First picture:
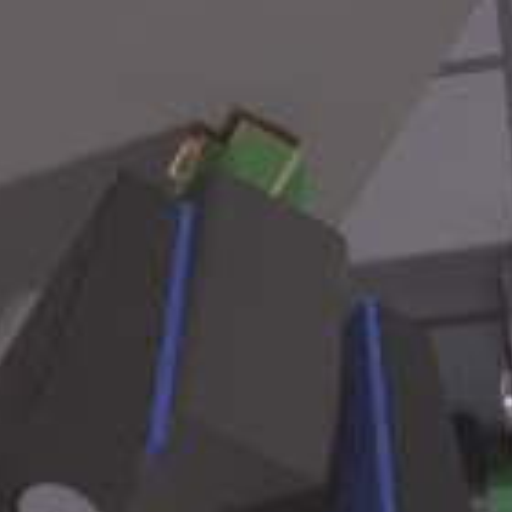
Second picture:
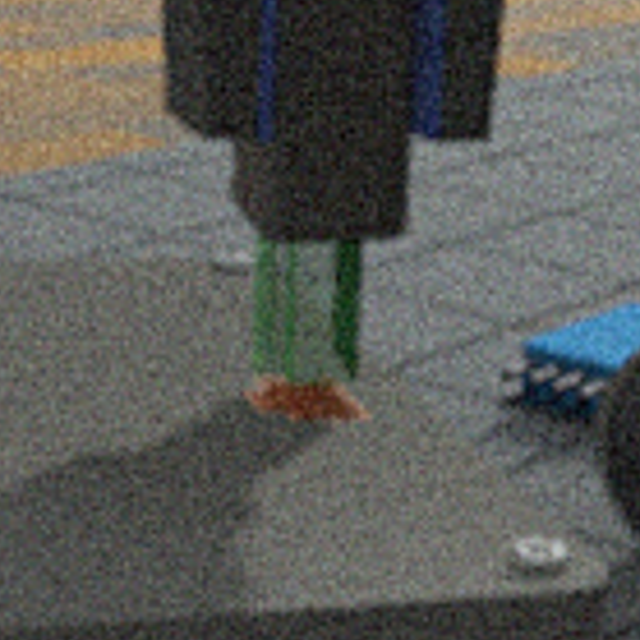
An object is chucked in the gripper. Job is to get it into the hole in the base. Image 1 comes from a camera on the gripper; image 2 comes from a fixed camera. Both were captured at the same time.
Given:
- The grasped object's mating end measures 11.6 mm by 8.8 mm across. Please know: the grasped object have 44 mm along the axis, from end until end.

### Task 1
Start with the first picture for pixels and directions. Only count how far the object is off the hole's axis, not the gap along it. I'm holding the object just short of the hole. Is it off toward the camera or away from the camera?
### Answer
It's off toward the camera.
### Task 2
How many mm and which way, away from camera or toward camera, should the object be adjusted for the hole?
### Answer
0.9 mm away from the camera.
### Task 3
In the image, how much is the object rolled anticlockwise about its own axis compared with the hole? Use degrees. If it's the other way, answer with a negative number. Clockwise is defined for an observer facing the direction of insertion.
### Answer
-4
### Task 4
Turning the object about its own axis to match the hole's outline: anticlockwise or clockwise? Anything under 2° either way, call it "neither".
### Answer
anticlockwise
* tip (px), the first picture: (243, 181)
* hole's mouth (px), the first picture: (241, 173)
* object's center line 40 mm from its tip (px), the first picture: (194, 484)
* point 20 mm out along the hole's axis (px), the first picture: (226, 300)
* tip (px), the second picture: (311, 369)
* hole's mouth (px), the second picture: (313, 399)
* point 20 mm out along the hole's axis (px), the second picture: (325, 201)
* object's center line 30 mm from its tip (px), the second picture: (322, 69)
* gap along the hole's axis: 2.8 mm
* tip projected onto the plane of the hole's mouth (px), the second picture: (309, 396)
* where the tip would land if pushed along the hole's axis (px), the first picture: (245, 165)
